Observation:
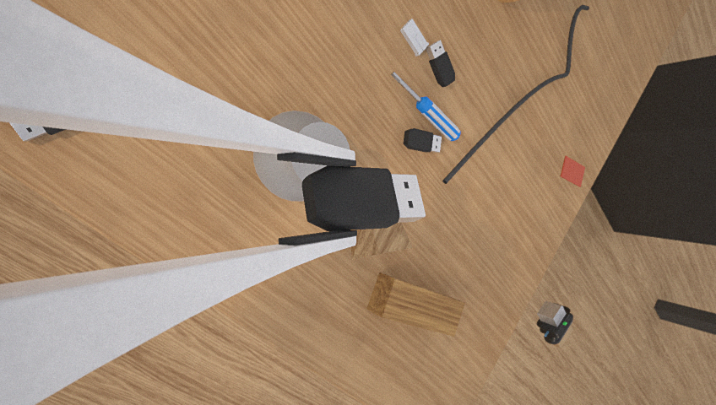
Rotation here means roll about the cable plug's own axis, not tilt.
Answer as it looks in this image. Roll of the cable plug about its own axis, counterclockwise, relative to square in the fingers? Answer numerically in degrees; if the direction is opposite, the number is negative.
19
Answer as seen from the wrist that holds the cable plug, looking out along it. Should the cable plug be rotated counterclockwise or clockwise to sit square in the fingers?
Clockwise
